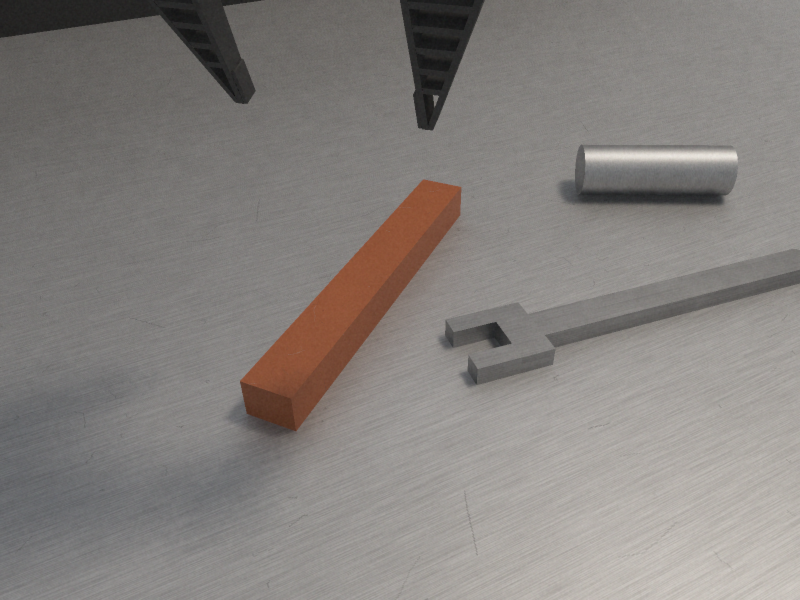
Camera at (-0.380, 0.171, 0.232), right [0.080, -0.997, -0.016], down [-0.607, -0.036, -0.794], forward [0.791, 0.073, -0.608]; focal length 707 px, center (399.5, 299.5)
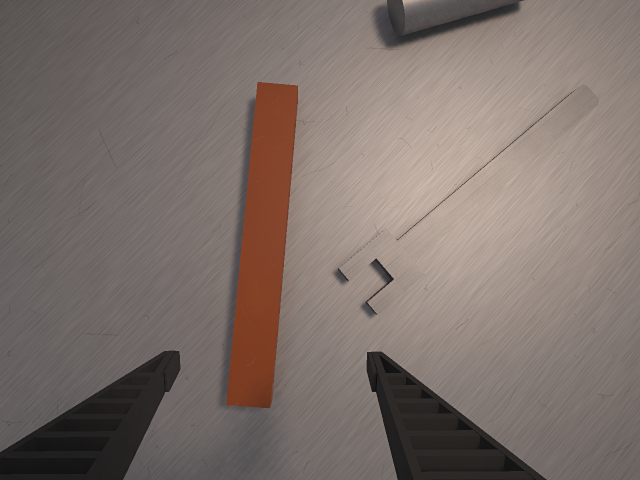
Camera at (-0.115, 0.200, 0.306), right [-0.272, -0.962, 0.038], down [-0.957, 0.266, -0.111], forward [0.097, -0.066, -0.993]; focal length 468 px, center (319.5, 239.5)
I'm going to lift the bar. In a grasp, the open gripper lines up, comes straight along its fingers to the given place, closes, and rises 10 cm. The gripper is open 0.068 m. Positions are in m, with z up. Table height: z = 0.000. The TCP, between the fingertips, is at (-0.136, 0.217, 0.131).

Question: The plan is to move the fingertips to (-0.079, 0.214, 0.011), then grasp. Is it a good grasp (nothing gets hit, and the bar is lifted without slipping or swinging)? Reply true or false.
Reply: true

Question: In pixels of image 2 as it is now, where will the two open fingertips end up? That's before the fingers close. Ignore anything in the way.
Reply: (212, 242) and (320, 244)

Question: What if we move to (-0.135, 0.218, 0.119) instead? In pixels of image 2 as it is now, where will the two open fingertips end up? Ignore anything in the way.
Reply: (184, 355) and (359, 355)

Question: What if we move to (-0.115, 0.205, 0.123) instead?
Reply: (202, 295) and (378, 296)

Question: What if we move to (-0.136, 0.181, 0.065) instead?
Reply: (282, 321) and (415, 322)

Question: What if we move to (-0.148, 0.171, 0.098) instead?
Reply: (308, 347) and (462, 347)

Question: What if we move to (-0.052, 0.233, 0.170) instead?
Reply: (23, 116) and (254, 121)

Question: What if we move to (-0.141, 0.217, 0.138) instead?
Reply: (178, 376) and (373, 376)
